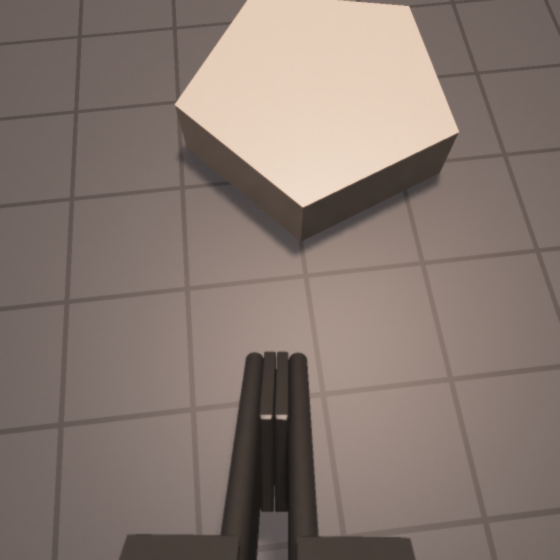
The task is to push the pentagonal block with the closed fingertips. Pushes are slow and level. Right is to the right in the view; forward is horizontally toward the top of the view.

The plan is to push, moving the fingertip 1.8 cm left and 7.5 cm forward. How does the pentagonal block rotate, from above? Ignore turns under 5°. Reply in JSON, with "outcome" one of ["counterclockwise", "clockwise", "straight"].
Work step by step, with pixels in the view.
The push goes from [276, 394] to [212, 121].
In the view, it goes mostly up.
The center of mass is at [317, 105].
The push's line passes left of the center of mass.
Pushing up, left of the center of mass, turns it clockwise.
Answer: {"outcome": "clockwise"}

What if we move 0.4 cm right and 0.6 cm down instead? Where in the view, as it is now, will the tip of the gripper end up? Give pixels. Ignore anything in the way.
[295, 399]
